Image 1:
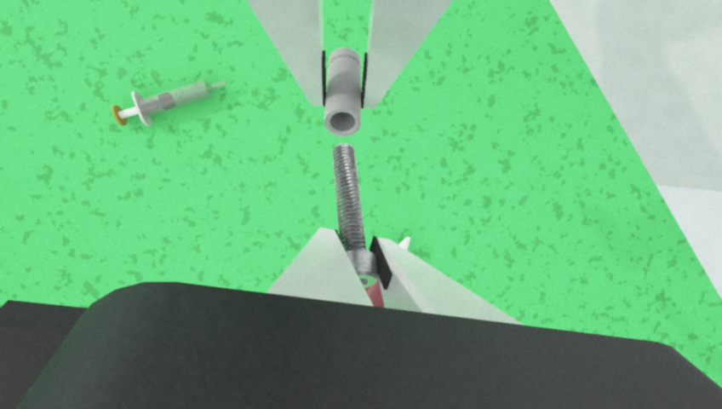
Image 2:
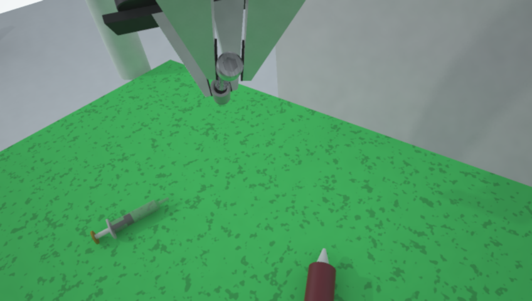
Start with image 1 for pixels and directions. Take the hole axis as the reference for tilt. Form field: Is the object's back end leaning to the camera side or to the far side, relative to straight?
The back end leans 3° to the far side.
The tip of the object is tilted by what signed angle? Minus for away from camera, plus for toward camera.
+3°
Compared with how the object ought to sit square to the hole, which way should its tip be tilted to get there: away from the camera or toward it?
Away from the camera
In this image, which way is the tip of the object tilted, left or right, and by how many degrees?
Left, 6 degrees
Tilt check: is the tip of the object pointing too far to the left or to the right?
left
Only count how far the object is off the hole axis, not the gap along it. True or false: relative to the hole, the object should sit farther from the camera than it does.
False
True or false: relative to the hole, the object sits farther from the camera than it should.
True
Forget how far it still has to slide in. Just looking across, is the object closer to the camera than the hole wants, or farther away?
farther away
